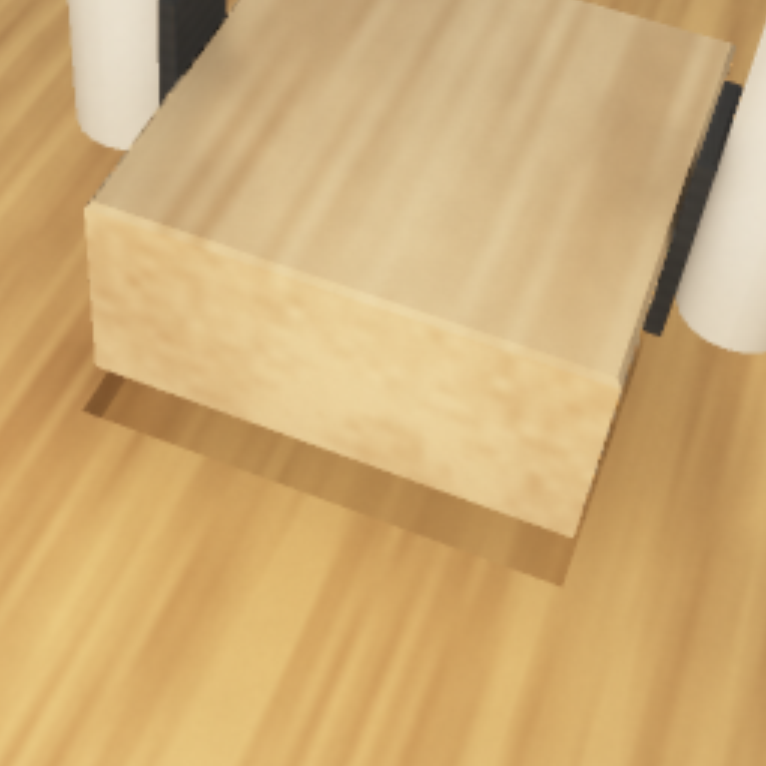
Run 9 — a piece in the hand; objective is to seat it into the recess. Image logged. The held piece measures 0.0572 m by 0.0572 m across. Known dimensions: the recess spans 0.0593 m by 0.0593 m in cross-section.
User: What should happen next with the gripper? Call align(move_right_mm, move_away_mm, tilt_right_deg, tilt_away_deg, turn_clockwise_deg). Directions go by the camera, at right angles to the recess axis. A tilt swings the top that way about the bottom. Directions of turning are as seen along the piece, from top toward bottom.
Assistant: align(-0.6, 0.1, 0, 0, 0)
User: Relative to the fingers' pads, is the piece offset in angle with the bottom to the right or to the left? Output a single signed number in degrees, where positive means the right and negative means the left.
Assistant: 0
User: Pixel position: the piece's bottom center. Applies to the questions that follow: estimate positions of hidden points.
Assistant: (411, 280)
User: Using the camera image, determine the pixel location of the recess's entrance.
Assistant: (401, 318)
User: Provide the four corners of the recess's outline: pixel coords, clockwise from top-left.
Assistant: (277, 111), (679, 236), (562, 587), (82, 411)
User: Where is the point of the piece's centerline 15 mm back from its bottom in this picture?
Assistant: (424, 194)
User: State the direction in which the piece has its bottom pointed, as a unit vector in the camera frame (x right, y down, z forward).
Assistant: [-0.07, 0.69, 0.72]
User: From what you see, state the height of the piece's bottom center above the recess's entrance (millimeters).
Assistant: 7.4
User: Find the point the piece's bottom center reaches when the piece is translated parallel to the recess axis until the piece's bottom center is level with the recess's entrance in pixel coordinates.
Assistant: (405, 319)
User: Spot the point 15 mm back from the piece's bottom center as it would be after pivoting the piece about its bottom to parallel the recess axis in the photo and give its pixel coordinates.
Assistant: (424, 193)
